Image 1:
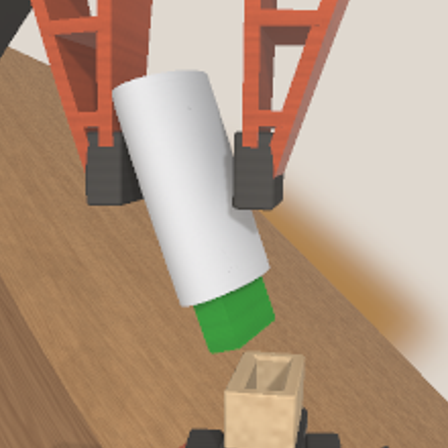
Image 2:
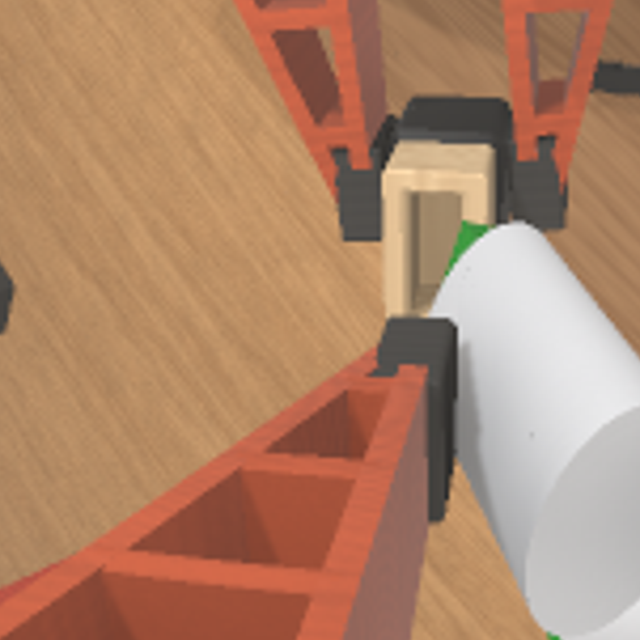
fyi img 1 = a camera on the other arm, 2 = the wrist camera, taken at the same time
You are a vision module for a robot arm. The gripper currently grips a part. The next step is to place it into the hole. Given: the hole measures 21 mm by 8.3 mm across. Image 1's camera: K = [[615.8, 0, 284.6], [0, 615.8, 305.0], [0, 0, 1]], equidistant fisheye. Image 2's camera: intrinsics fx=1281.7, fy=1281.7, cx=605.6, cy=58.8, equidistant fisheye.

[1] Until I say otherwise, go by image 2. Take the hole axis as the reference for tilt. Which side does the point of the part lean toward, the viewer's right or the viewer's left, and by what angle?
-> The viewer's left, 19°

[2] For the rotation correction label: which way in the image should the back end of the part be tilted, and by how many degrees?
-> Left, 19°

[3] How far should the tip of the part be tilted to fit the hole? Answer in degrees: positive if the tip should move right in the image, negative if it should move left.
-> +19°

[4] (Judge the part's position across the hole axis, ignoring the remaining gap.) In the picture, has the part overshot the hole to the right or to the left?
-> It has overshot to the right.

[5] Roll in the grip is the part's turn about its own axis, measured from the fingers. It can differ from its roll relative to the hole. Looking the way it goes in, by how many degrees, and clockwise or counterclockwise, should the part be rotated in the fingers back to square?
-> It should be rotated 18° counterclockwise back to square.

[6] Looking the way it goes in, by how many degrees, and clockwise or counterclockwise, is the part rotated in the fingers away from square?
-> It's rotated 18° clockwise away from square.

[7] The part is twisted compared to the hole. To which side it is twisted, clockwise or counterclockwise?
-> Clockwise

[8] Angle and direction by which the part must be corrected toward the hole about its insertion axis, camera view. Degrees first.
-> 18° counterclockwise
